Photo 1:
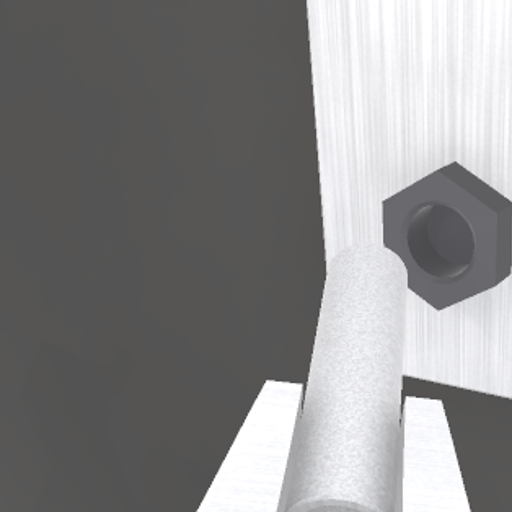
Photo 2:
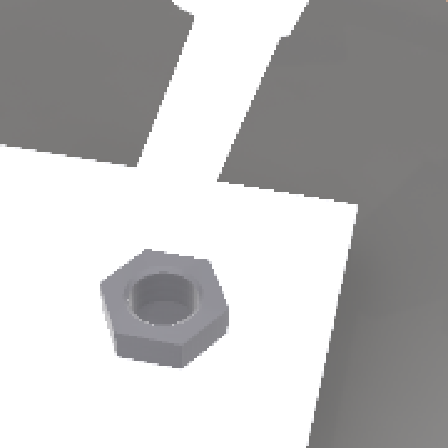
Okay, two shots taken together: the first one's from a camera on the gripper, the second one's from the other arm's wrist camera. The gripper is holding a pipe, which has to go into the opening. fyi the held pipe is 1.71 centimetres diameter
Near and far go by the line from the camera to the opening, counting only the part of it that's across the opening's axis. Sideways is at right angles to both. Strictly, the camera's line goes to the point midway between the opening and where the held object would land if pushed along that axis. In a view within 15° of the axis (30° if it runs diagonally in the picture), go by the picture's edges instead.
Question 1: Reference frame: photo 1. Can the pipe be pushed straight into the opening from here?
Not yet. Tilt the pipe's tail end 28 deg toward the top of the picture and 13 deg to the far side, pivoting on its tip. Move the pipe 2 mm toward the bottom of the picture and 2 mm to the near side. Then slide it straight in.
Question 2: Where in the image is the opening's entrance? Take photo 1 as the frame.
x=437, y=243
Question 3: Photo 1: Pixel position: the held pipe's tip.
x=367, y=277
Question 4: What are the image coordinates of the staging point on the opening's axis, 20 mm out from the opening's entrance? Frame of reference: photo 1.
x=396, y=268
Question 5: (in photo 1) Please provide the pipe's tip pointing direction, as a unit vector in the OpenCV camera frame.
[0.07, -0.69, 0.72]
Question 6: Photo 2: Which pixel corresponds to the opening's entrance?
x=163, y=295
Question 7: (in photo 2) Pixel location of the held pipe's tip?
x=157, y=219
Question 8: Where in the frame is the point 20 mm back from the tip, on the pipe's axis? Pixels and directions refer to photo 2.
x=192, y=136
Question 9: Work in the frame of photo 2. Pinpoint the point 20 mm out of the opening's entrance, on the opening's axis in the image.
x=162, y=236
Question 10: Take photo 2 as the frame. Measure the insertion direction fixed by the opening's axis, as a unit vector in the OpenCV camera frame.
[0.01, 0.55, 0.83]
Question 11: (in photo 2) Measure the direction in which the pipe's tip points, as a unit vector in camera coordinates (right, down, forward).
[-0.38, 0.76, 0.53]
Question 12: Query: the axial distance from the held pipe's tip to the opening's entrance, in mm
28
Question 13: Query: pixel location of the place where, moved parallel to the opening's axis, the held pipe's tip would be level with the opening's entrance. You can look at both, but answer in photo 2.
x=159, y=302
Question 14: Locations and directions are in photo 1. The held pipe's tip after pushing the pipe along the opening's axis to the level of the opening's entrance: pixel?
x=427, y=241
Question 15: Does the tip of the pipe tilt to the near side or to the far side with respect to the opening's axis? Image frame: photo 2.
Near side
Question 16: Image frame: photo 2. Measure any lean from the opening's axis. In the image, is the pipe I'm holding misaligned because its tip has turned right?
No
